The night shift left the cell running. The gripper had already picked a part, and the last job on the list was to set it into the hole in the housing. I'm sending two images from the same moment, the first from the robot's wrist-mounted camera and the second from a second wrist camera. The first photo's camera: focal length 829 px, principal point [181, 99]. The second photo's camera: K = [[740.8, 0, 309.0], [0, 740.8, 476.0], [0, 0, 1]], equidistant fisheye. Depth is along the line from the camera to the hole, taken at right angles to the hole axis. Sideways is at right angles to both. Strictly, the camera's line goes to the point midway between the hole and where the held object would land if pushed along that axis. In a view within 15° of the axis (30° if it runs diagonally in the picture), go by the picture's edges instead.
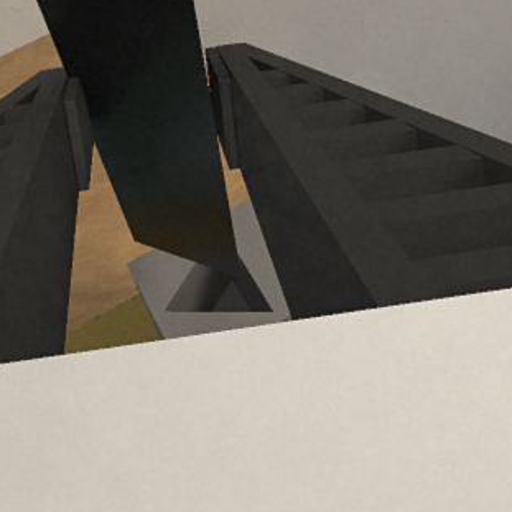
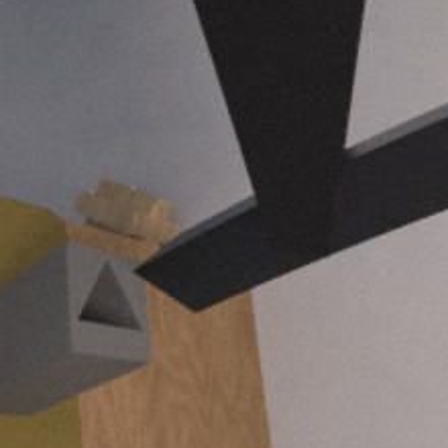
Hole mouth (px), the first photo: [218, 281]
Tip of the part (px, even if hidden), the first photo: [200, 231]
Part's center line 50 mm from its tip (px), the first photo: [162, 80]
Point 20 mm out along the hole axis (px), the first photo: [209, 241]
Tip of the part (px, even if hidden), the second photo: [167, 273]
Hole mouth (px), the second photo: [109, 303]
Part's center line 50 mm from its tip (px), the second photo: [322, 198]
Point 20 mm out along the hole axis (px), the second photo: [157, 277]
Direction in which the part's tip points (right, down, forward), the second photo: [-0.79, 0.17, 0.59]
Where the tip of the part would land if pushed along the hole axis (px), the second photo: [114, 301]
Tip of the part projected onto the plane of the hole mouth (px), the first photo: [211, 276]

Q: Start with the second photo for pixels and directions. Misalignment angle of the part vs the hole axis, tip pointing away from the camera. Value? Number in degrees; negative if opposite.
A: 0

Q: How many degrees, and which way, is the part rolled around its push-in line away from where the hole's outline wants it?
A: 20° clockwise.

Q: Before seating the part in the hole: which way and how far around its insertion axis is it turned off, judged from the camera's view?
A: clockwise 20°

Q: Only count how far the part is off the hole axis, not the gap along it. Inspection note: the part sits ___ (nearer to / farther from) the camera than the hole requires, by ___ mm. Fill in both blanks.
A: Farther from, 2 mm

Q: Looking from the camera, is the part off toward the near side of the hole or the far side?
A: Far side
